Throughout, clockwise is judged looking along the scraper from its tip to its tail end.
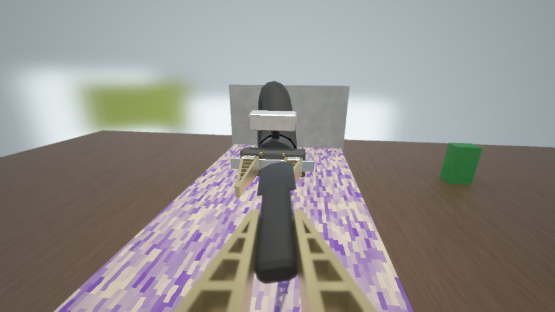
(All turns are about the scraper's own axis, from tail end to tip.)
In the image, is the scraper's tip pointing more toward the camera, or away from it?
Away

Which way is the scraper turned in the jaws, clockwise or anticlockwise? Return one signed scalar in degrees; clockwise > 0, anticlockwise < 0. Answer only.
12
